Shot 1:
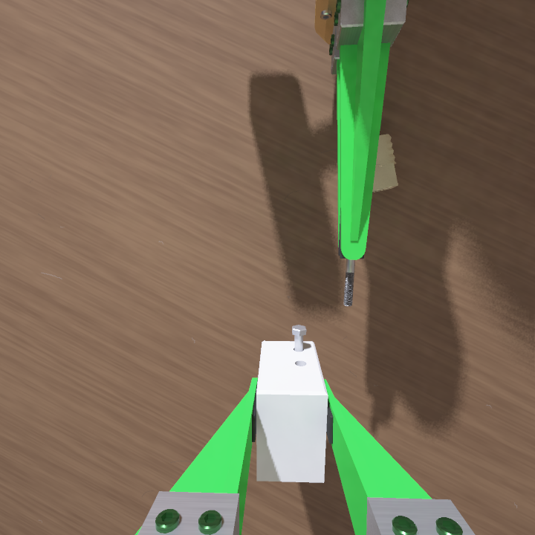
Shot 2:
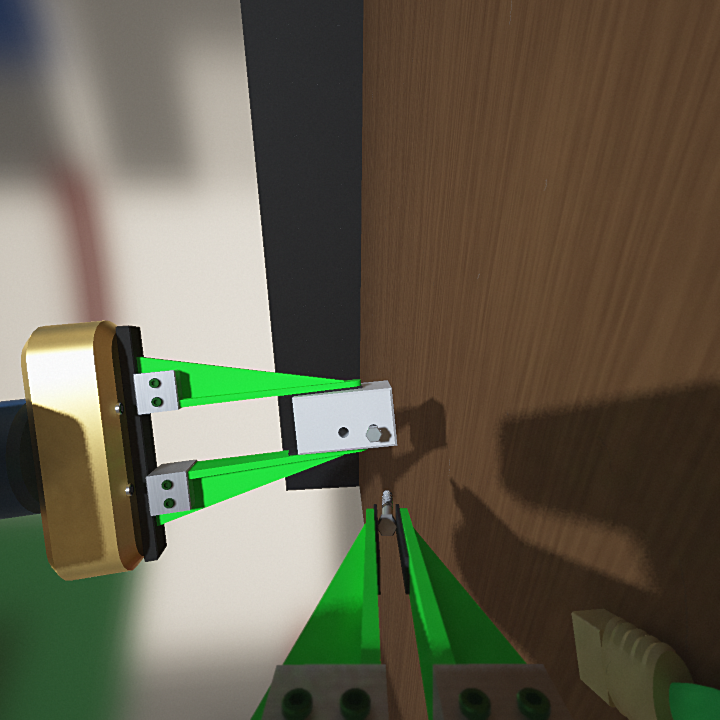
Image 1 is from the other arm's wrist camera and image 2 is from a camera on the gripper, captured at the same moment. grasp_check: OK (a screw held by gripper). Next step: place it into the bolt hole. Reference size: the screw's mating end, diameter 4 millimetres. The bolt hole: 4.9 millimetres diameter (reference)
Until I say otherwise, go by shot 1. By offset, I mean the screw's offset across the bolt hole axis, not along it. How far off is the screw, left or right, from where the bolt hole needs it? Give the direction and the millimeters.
19.3 mm right

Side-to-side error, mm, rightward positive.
19.3 mm

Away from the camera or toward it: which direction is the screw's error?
Away from the camera.

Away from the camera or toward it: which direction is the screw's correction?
Toward the camera.

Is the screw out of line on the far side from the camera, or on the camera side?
On the far side from the camera, 19.6 mm.

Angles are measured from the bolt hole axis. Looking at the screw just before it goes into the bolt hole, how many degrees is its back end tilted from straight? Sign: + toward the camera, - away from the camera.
+3°
